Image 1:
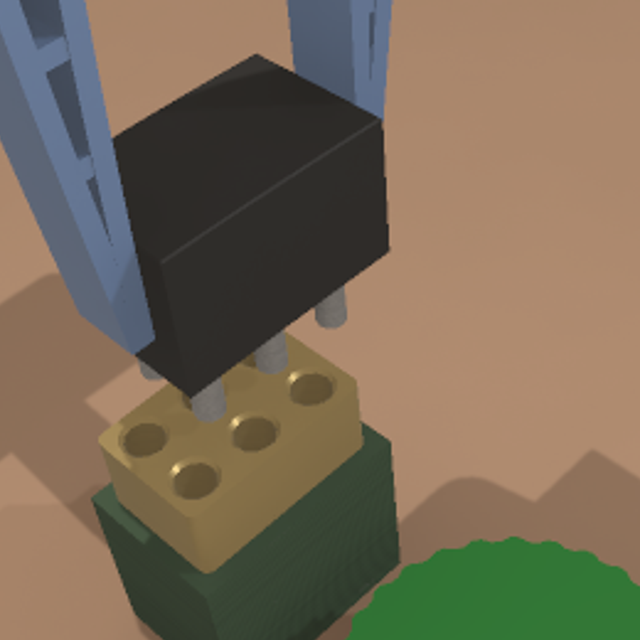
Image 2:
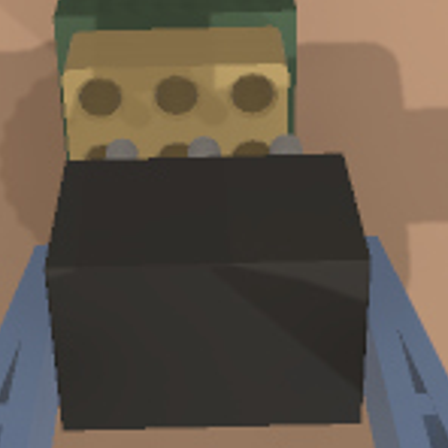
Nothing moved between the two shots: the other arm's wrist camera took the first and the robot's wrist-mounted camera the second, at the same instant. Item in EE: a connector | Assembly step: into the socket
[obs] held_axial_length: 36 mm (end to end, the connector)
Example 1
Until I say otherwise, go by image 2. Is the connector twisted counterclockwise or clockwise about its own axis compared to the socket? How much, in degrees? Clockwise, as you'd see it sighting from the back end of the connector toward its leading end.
0.0°

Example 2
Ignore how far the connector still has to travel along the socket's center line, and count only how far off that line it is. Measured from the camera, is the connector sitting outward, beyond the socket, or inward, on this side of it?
Outward

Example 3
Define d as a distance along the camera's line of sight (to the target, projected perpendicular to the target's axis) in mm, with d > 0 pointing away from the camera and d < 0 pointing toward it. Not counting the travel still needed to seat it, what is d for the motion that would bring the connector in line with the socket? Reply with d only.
-1.8

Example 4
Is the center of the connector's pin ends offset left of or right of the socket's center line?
right

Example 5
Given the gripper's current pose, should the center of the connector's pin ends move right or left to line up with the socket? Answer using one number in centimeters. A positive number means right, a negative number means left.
-0.42

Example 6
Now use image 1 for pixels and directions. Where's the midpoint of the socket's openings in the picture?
(227, 411)

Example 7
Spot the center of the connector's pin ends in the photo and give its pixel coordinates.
(244, 342)

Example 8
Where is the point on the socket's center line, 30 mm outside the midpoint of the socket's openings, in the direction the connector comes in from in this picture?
(198, 264)

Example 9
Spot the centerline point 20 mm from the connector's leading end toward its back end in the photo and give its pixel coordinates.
(226, 239)

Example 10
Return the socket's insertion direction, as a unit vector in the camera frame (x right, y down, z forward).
[-0.05, 0.64, 0.77]

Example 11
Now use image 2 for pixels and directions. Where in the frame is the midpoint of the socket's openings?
(177, 131)

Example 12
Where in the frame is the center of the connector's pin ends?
(204, 184)

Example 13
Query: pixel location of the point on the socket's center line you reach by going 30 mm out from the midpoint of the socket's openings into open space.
(175, 244)

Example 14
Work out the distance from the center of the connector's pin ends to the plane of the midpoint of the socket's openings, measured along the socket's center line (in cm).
1.28

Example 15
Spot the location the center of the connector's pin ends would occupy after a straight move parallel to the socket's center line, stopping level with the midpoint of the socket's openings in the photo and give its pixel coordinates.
(203, 140)

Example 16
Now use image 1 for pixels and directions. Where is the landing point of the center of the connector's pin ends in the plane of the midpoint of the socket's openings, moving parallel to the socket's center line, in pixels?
(255, 401)
